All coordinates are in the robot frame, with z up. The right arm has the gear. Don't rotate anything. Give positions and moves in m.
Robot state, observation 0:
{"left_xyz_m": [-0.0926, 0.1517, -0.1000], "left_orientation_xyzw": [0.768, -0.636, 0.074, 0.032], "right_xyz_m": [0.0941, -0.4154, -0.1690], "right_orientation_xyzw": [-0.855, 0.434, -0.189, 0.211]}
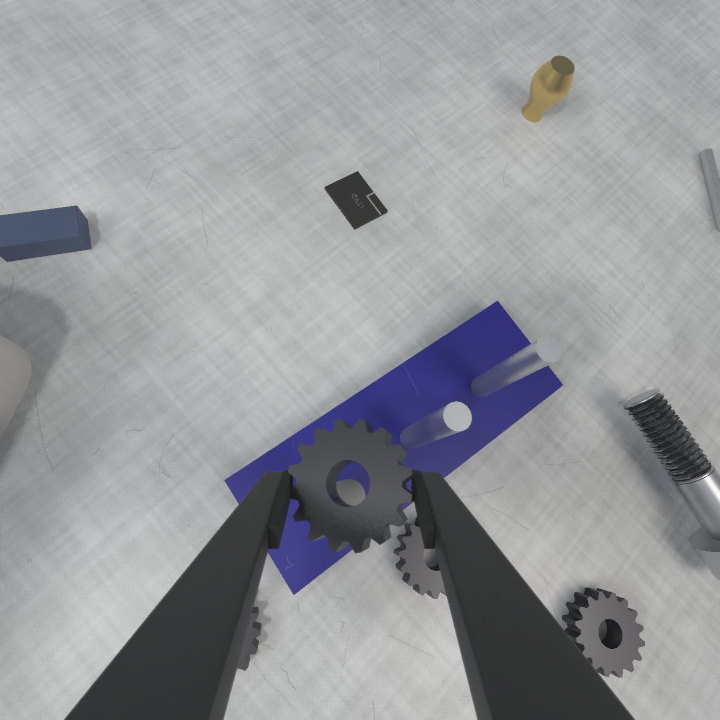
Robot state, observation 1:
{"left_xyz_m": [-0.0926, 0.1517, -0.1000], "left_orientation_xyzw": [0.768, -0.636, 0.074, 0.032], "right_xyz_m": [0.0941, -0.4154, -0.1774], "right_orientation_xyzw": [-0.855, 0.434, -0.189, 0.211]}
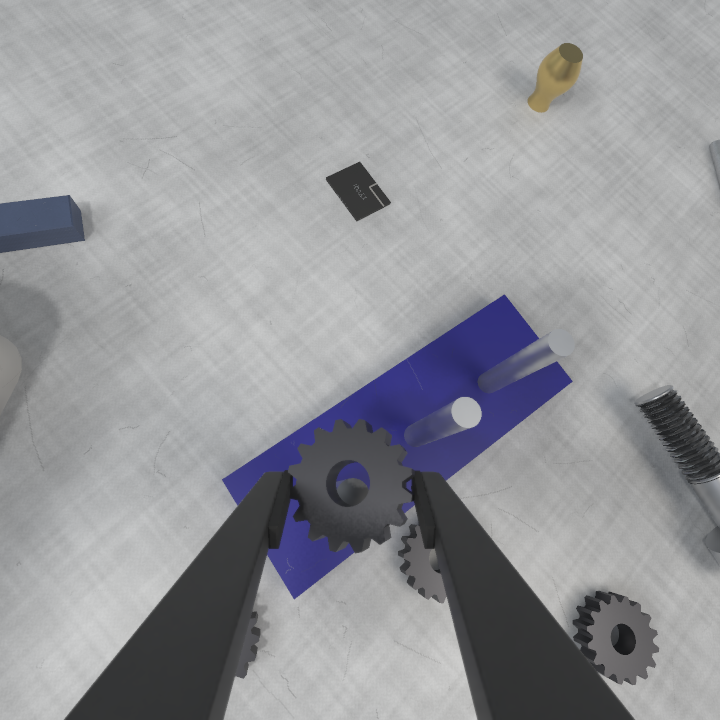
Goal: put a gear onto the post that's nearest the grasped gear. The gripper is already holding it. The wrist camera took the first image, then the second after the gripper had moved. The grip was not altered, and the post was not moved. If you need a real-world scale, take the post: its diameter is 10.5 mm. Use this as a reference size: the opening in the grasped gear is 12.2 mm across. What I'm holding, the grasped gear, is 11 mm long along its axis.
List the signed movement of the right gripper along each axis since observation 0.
[0.0000, 0.0000, -0.0084]

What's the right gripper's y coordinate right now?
-0.4154 m

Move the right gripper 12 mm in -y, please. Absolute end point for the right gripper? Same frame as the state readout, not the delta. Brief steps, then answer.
Now at [0.0941, -0.4154, -0.1774]
Move by [0.0000, -0.0120, 0.0000]
x: 0.0941 + 0.0000 = 0.0941
y: -0.4154 - 0.0120 = -0.4274
z: -0.1774 + 0.0000 = -0.1774
Answer: [0.0941, -0.4274, -0.1774]
